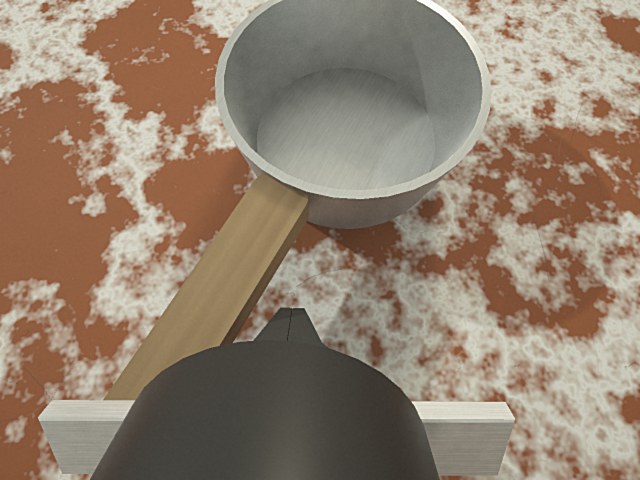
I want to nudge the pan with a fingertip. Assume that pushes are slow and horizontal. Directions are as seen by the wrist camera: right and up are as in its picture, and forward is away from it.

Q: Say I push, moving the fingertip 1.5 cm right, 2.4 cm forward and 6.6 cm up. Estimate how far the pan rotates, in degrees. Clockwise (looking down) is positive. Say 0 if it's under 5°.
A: 0

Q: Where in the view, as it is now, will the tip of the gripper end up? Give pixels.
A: [331, 158]

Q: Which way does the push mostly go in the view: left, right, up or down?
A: up

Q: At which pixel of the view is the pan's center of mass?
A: [339, 132]

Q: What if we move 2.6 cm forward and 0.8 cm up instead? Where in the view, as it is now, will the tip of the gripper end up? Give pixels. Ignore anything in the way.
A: [297, 288]

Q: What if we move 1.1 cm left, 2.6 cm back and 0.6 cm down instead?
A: [251, 358]

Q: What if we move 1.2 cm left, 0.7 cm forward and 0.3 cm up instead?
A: [263, 307]
